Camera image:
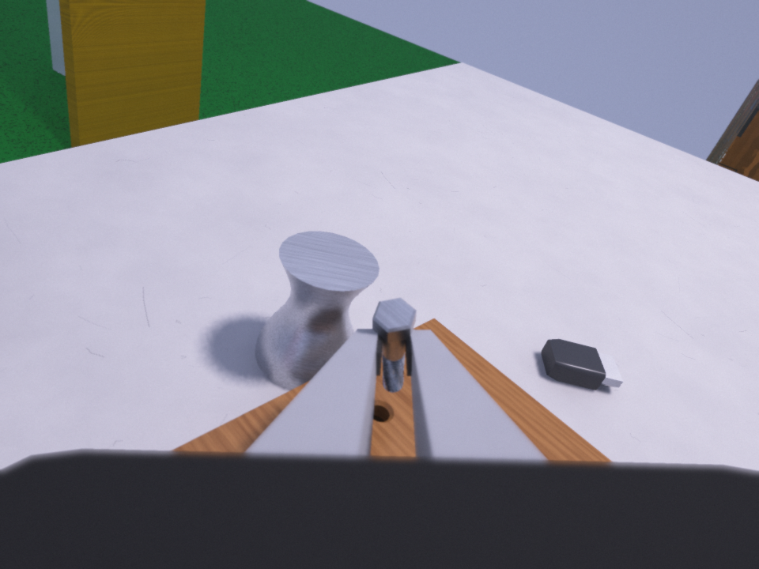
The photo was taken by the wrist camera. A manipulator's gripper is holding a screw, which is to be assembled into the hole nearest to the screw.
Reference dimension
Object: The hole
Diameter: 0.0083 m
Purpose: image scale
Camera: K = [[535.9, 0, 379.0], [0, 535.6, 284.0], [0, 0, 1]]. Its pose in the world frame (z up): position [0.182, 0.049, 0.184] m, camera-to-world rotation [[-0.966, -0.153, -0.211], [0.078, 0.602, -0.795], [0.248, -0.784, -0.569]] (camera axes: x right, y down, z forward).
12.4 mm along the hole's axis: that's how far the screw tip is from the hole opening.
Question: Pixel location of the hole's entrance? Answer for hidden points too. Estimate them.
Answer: [380, 411]
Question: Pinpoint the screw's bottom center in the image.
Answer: [392, 383]
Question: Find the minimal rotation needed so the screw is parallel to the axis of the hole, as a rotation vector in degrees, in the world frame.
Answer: [14, -16, 0]
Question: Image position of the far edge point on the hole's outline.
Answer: [383, 403]
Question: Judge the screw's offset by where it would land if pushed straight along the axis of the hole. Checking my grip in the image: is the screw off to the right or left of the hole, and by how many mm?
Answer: Right, 1 mm
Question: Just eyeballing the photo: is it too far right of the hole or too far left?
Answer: It's too far right.
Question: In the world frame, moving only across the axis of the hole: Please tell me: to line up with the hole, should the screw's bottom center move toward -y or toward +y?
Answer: +y
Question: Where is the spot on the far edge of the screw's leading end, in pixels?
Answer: [395, 375]
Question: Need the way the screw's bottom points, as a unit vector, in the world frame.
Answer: [-0.27, -0.23, -0.93]
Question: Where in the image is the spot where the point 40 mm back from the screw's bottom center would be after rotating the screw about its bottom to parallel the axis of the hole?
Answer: [423, 303]
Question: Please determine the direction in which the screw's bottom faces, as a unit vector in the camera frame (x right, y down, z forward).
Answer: [0.01, 0.63, 0.77]
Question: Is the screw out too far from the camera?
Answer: Yes
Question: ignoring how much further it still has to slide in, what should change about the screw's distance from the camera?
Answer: make it closer
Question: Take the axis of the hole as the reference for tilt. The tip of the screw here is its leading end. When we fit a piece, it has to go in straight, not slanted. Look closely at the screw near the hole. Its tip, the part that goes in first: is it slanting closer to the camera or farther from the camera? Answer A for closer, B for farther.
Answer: B
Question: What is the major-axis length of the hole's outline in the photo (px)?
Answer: 21 px
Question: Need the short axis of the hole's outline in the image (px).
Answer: 16 px
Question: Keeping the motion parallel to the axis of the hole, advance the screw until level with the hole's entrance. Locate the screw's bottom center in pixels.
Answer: [384, 405]
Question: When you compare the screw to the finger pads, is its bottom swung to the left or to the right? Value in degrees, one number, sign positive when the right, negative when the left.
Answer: 0.0
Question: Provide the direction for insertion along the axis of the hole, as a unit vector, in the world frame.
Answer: [0.00, 0.00, -1.00]
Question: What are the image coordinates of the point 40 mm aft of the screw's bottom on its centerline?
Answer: [394, 323]
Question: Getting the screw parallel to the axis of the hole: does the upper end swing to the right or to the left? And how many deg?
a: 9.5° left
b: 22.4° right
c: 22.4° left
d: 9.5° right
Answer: d
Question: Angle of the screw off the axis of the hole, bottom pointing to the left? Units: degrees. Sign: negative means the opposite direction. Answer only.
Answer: -9.5
